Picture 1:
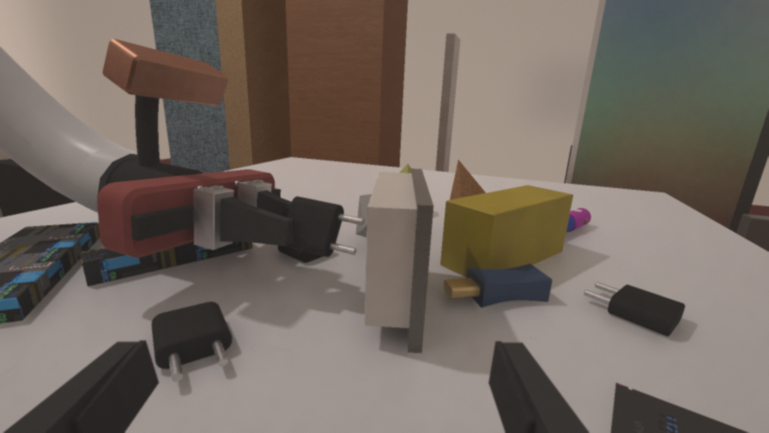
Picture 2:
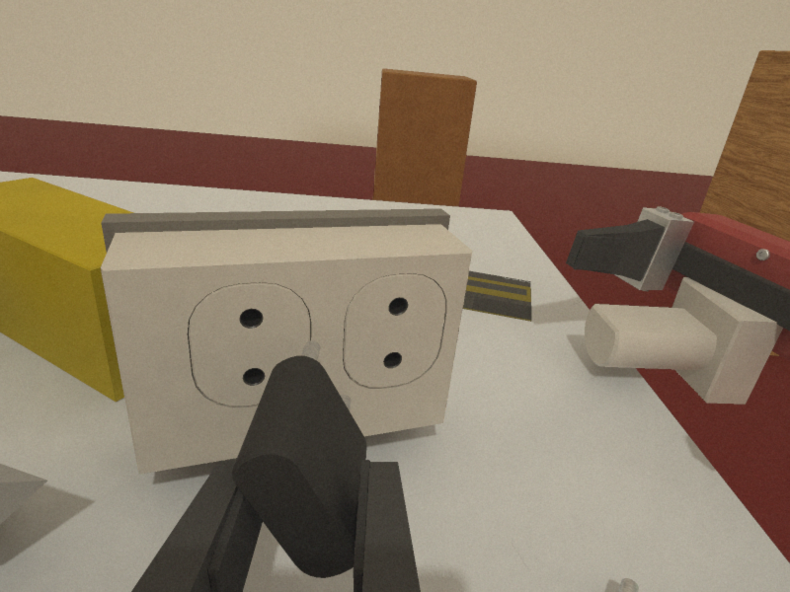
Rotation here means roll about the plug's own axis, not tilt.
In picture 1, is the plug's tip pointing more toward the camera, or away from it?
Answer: Toward
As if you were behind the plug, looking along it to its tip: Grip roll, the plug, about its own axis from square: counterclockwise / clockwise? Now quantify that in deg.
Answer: Counterclockwise, 25°
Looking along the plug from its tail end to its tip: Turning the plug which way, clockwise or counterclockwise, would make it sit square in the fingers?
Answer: Clockwise
